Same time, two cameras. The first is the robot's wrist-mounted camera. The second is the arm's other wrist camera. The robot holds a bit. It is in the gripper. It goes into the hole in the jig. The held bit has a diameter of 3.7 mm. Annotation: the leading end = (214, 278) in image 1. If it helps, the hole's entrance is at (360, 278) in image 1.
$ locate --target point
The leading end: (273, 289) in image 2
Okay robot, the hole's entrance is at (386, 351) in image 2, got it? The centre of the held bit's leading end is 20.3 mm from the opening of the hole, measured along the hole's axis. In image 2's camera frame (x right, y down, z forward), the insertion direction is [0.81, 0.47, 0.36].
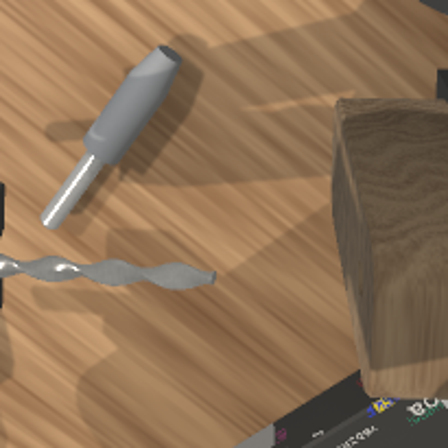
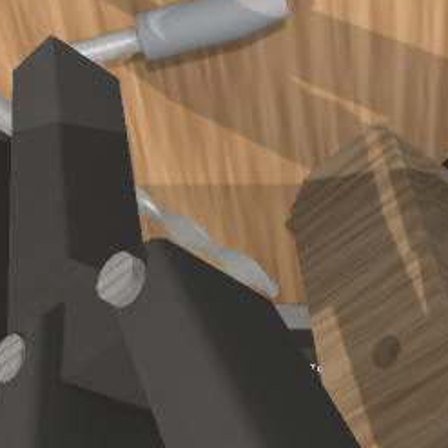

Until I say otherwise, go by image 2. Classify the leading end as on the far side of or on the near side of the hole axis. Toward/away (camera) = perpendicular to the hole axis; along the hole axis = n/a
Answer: far side
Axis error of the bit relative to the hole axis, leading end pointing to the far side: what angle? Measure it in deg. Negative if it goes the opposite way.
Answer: -11
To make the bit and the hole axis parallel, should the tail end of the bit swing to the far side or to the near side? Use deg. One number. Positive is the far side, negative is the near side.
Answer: -11
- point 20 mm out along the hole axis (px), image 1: (216, 275)
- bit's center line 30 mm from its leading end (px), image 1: (14, 266)
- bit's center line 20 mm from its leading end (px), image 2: (154, 212)
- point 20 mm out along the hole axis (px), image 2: (283, 292)
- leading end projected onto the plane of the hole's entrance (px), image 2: (377, 349)
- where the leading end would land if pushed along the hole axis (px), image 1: (359, 281)
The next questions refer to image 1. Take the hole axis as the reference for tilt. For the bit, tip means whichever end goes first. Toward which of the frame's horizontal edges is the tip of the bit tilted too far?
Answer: Toward the bottom edge
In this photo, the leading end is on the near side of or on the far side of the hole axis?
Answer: far side
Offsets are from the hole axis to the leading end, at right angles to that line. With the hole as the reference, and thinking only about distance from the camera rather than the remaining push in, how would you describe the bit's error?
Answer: Further from the camera than the target
